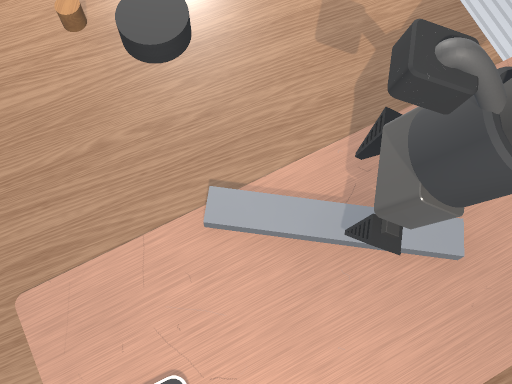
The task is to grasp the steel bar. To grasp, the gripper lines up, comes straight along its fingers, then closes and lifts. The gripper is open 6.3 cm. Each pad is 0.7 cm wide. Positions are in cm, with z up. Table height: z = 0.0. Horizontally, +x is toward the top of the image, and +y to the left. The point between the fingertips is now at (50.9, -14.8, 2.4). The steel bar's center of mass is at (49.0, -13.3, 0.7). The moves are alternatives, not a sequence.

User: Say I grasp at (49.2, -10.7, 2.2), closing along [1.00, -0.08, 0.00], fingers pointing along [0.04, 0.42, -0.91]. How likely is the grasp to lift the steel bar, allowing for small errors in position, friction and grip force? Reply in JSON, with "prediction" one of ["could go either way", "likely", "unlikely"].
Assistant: {"prediction": "unlikely"}

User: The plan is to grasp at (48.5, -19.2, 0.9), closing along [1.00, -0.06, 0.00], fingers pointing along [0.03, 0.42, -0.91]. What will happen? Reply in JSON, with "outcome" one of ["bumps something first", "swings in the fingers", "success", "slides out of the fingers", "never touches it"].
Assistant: {"outcome": "swings in the fingers"}

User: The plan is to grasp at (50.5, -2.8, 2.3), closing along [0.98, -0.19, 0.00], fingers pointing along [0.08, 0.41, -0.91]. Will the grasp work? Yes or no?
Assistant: No
